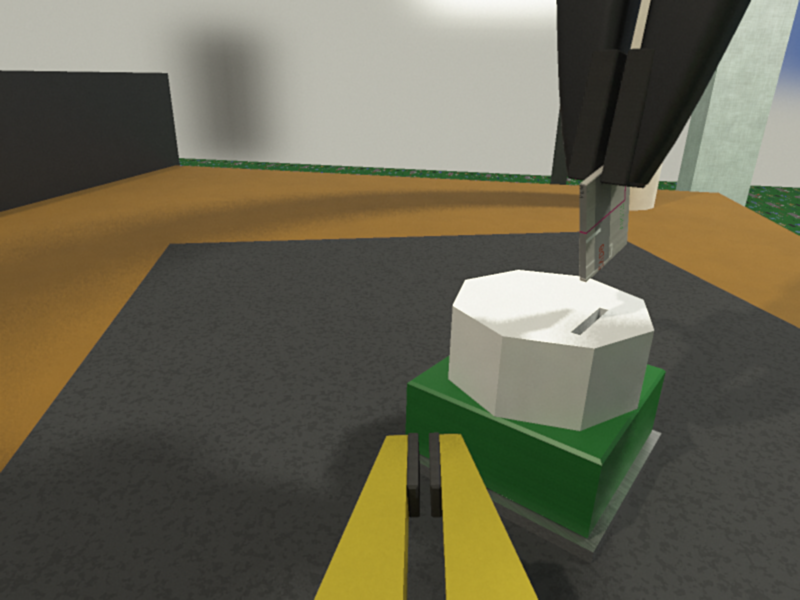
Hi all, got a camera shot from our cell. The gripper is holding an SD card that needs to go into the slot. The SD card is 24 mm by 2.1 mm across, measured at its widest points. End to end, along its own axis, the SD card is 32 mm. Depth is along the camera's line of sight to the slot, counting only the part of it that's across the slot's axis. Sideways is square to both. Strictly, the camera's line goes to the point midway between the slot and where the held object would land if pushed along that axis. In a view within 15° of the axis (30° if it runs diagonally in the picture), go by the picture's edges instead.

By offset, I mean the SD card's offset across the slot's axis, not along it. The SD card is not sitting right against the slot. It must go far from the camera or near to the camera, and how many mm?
Near to the camera, by 5.7 mm.
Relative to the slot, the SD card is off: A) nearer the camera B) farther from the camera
B
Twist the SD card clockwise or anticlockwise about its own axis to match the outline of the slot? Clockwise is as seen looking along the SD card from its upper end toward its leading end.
Anticlockwise
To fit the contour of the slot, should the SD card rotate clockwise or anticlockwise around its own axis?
Anticlockwise
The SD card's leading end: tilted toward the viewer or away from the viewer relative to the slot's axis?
Away
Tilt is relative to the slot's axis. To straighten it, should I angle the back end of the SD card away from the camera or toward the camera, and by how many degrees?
Away from the camera, 18 degrees
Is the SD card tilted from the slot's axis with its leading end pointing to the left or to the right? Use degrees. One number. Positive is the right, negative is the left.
6
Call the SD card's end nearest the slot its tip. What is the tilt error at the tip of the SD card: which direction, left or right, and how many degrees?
Right, 6°
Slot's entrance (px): x=590, y=320
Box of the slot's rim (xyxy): [570, 307, 608, 335]
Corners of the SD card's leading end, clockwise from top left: x=579, y=281, x=620, y=242, x=627, y=244, x=586, y=283
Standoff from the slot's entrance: 17.6 mm
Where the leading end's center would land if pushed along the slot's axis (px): x=595, y=314
